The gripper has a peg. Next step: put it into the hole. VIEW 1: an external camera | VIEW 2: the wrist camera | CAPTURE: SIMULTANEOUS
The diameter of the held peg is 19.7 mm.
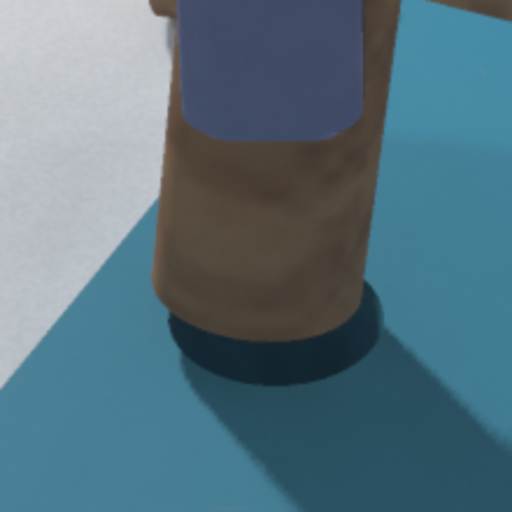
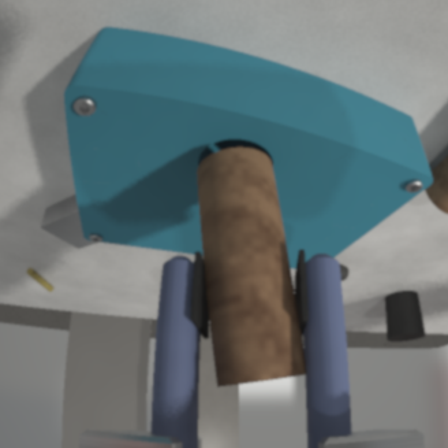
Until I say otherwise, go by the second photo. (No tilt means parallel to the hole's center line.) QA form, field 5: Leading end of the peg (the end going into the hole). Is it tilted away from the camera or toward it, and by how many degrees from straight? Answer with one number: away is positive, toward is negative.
-4°
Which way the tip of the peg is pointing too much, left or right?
It points too much to the left.
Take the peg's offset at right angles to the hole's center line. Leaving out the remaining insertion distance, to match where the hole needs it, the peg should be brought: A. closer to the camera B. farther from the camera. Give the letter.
B
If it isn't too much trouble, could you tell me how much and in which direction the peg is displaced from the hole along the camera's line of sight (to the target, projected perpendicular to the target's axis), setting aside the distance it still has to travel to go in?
2 mm toward the camera
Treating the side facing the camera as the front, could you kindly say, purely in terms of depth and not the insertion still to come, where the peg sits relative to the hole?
In front of it
